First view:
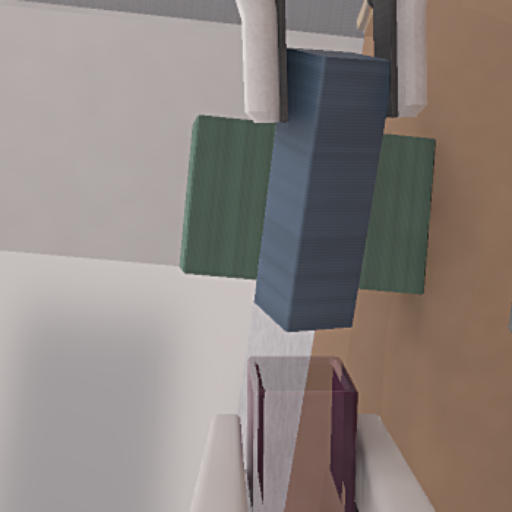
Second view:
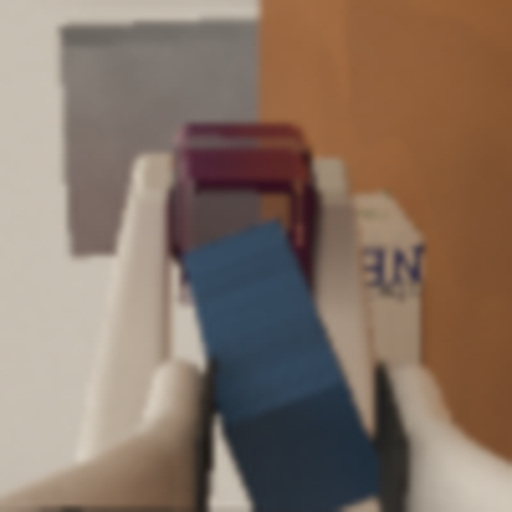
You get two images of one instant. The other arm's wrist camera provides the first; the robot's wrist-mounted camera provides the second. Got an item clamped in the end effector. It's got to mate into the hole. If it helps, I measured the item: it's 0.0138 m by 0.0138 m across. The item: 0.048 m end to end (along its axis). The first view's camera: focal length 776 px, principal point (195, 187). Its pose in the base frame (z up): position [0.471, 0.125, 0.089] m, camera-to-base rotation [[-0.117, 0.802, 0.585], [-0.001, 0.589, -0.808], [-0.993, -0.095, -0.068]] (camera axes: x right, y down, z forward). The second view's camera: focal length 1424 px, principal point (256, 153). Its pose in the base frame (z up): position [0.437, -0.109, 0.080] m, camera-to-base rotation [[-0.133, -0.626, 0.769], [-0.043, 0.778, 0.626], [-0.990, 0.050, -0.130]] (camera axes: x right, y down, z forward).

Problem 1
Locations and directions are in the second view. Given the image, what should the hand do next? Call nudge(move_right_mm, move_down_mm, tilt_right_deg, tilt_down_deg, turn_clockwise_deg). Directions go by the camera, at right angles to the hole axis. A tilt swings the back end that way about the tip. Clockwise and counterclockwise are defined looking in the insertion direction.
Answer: nudge(0.1, -1.7, -5, -7, 22)

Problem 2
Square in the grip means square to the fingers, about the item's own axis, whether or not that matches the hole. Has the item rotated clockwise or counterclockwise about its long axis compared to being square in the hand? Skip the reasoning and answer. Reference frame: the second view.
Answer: Counterclockwise
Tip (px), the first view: (301, 313)
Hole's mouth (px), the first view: (299, 373)
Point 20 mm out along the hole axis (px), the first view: (301, 270)
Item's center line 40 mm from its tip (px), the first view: (332, 100)
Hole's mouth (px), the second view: (245, 245)
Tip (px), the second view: (247, 280)
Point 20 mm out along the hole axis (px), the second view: (250, 284)
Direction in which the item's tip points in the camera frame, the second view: [-0.13, -0.30, 0.95]
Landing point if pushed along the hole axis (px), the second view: (245, 256)
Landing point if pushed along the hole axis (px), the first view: (300, 376)

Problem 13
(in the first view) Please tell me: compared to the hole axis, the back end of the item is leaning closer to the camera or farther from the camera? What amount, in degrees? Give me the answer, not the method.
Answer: Closer, 5.7 degrees

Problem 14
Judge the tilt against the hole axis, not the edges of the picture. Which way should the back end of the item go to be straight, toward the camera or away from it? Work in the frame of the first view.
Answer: Away from the camera, by 5.7°.
